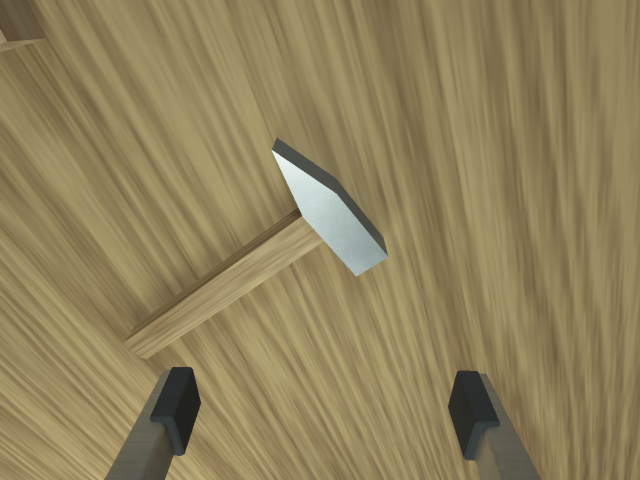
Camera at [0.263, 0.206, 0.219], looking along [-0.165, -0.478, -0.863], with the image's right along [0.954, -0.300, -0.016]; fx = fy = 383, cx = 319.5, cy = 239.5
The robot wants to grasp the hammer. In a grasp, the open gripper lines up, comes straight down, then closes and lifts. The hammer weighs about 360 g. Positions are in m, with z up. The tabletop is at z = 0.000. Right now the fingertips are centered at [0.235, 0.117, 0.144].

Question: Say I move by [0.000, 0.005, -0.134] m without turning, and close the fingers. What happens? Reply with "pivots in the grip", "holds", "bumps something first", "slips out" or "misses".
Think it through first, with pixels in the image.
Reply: Open fingertips: [259, 190] and [385, 190]
Their height above the table: 0.011 m
Way in: clear.
The fingers overlap it by 0.013 m from their tips.
Width at the pads: 0.034 m
Once gripped, the pads press on it about 10° from head-on.
Weight: about 360 g
Center of mass: [320, 224], 0.022 m horizontally from the middle of where it's gripped
The pads can hold that.
Answer: holds
